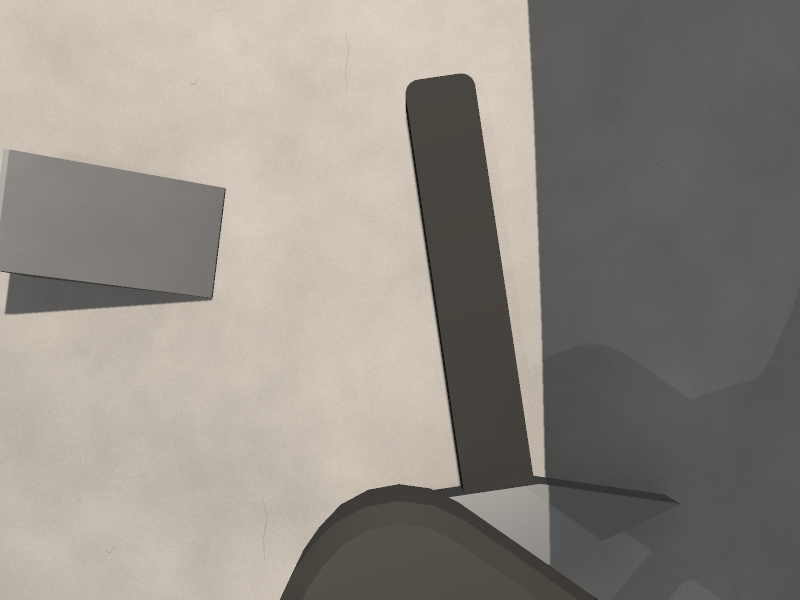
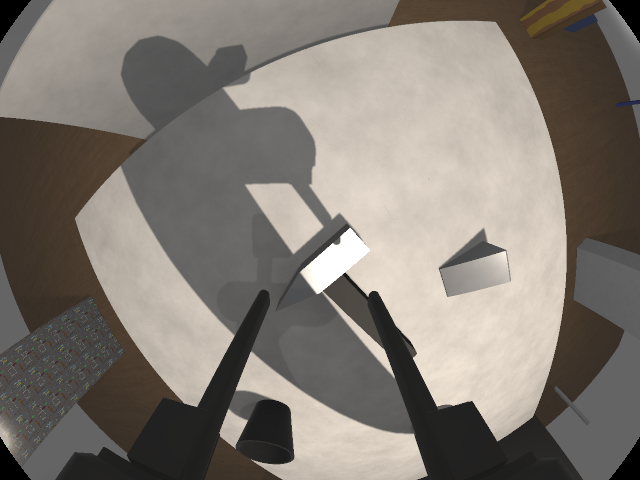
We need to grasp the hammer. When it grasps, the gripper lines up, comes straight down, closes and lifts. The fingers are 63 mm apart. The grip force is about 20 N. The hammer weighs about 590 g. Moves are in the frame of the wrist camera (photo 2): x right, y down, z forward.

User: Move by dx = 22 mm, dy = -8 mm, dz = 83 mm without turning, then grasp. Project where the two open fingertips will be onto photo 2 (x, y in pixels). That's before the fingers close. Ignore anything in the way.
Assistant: (309, 270) and (372, 270)

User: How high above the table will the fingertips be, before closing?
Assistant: 16 mm

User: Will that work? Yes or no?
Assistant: No

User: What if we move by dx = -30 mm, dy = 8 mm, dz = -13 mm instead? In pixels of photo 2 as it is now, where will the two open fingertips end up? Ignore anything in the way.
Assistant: (220, 313) and (321, 318)

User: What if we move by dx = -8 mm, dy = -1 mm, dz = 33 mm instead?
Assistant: (268, 286) and (349, 288)
